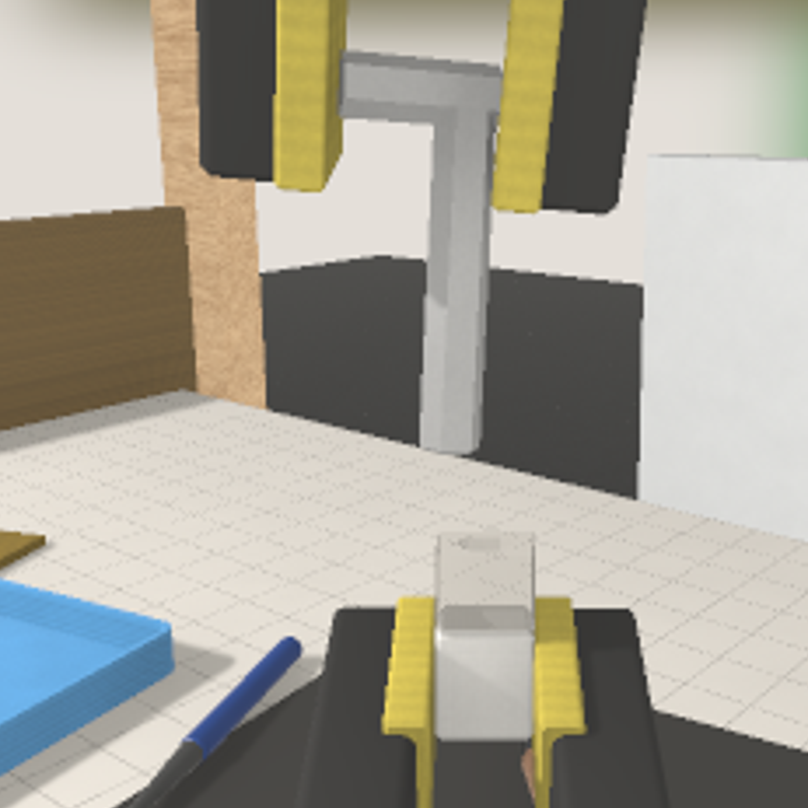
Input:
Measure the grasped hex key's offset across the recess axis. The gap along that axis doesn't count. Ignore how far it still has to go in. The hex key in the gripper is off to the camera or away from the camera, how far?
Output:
To the camera, 11.1 mm.
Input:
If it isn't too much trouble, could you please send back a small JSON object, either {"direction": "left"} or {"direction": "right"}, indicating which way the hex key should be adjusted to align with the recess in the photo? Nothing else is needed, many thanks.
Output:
{"direction": "right"}
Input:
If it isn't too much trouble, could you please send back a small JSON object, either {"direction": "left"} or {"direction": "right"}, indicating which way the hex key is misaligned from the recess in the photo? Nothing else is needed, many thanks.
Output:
{"direction": "left"}
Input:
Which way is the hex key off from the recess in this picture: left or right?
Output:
left
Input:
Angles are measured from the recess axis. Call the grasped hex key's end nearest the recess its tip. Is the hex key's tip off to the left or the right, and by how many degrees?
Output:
The left, 3°
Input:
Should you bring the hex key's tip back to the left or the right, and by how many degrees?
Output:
The right, 3°
